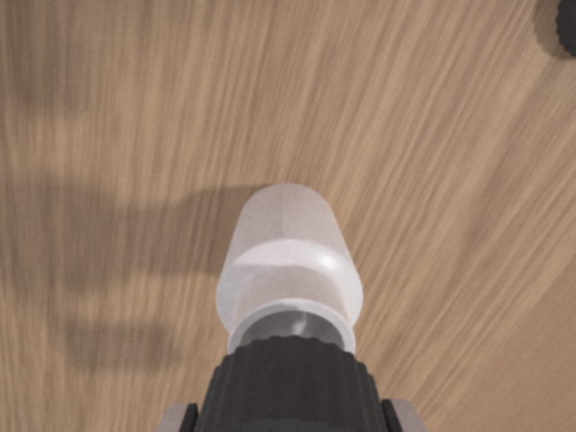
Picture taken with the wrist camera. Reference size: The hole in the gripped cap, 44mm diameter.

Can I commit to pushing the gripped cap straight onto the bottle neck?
No. Swing the gripped cap's tail end 4.1° to the right, pivoting on its leading end. Shift the gripped cap 2 mm nearer to the camera. Then push it straight on.

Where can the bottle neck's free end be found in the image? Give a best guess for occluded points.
(291, 352)

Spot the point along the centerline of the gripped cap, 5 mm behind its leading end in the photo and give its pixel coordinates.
(291, 415)

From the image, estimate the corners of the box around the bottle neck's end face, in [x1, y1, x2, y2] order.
[229, 302, 353, 393]

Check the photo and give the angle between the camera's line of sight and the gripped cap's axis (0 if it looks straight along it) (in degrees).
54.9°

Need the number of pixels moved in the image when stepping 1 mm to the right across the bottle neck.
3.0

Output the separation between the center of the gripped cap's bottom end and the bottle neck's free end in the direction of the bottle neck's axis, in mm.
15 mm

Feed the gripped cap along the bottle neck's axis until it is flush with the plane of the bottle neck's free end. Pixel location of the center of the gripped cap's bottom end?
(290, 355)
